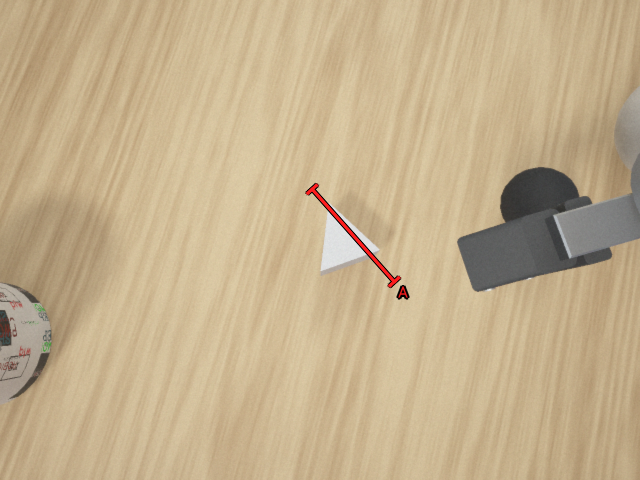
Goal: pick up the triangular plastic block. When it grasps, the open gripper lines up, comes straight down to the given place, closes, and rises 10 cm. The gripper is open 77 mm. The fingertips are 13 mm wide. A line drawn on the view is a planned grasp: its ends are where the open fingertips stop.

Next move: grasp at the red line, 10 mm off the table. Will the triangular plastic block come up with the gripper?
Yes
